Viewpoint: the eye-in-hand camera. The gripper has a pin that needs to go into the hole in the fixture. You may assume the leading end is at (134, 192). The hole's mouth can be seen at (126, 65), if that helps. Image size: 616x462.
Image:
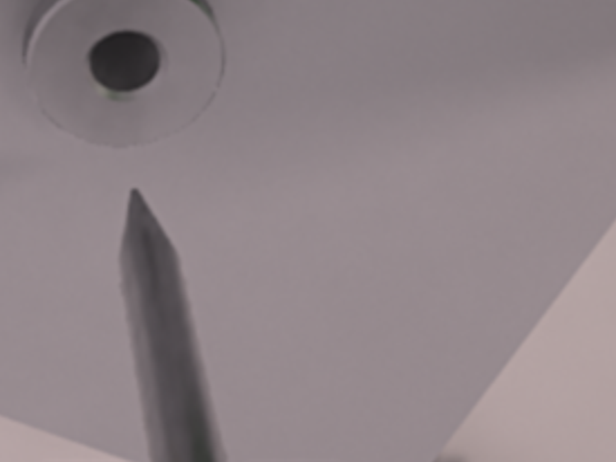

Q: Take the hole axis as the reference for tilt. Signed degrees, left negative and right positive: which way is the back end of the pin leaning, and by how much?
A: -3°
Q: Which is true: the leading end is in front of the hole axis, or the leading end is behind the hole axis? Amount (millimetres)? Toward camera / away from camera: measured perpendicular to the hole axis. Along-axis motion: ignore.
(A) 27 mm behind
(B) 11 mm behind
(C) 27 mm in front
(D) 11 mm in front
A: B
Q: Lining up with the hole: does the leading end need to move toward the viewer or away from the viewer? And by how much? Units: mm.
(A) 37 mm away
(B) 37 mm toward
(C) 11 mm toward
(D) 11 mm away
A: C
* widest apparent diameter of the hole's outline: 72 px
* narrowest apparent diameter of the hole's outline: 61 px
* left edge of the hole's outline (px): (91, 74)
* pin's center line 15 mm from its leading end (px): (162, 330)
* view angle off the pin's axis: 43 degrees
